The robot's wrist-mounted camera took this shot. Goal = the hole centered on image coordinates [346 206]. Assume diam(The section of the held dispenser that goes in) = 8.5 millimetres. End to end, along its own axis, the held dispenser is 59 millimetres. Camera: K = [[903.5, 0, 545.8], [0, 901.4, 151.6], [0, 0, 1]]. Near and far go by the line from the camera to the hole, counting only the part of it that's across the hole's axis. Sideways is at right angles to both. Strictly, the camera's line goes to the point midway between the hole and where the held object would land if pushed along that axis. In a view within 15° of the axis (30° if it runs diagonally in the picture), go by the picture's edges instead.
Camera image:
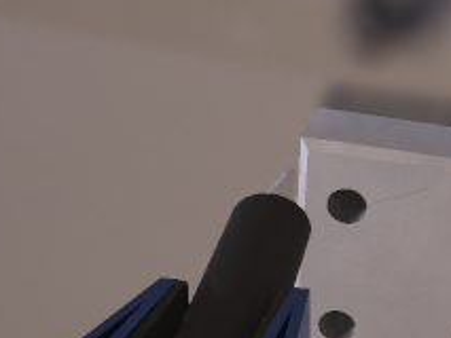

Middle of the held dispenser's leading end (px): [291, 171]
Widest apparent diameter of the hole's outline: 41 px
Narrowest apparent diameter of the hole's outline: 34 px
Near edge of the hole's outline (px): [354, 190]
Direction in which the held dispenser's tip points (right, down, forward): [-0.03, -0.53, 0.85]
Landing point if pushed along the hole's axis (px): [312, 133]
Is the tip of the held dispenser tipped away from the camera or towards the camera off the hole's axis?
Towards
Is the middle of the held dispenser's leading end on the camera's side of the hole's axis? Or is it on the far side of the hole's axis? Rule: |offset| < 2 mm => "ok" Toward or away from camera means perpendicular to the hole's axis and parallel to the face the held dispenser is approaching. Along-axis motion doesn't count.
Camera's side
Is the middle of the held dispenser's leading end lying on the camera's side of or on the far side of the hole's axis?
Camera's side
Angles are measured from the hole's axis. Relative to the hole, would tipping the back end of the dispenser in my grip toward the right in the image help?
No
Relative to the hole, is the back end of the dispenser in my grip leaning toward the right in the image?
Yes
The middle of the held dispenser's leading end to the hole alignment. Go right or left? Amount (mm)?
Right, 13.2 mm
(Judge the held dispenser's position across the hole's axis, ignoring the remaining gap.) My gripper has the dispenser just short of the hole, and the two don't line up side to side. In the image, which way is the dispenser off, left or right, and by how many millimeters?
Left, 13.2 mm
